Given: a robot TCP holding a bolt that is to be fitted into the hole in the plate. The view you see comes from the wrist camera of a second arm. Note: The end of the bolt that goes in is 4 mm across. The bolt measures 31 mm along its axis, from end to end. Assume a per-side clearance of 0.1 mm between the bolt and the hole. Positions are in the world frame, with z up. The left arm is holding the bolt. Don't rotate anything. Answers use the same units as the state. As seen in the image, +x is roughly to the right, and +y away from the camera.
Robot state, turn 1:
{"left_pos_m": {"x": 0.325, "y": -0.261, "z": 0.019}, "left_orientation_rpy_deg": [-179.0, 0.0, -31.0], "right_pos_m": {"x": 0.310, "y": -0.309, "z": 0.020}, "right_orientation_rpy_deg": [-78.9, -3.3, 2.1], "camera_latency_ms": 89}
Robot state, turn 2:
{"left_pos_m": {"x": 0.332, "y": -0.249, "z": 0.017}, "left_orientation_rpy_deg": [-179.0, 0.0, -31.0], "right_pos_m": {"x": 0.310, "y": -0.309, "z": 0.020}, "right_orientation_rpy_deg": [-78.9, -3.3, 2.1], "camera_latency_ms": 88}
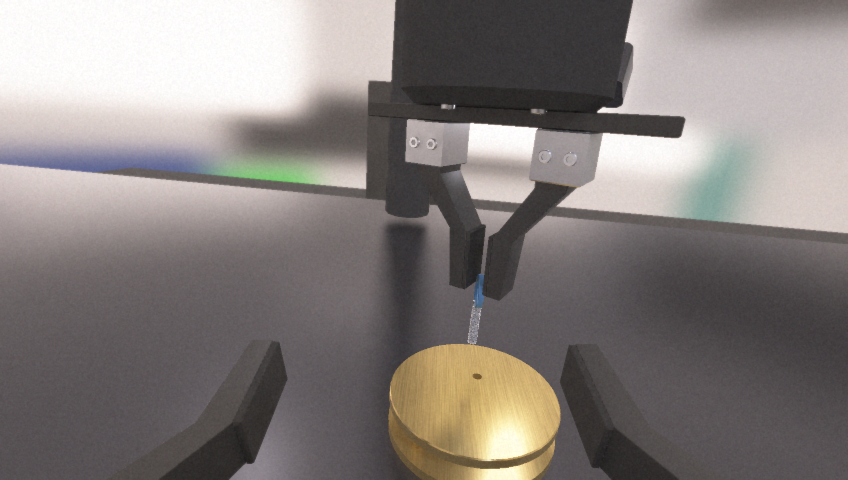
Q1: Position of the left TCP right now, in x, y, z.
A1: {"x": 0.332, "y": -0.249, "z": 0.017}

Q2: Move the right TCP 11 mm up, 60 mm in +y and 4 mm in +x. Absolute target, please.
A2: {"x": 0.314, "y": -0.249, "z": 0.031}
